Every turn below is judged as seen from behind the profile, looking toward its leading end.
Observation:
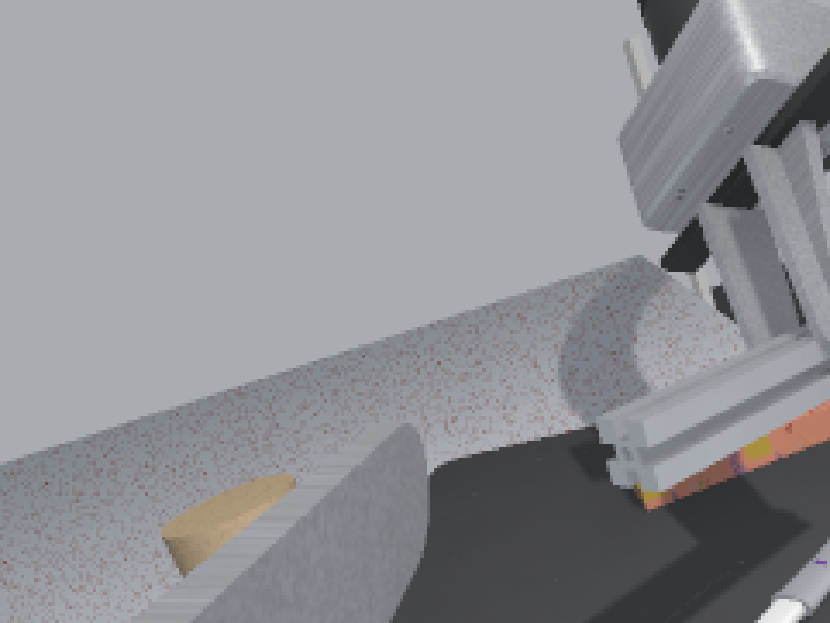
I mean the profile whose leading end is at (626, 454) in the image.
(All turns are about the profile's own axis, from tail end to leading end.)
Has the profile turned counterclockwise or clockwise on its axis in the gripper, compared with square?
counterclockwise
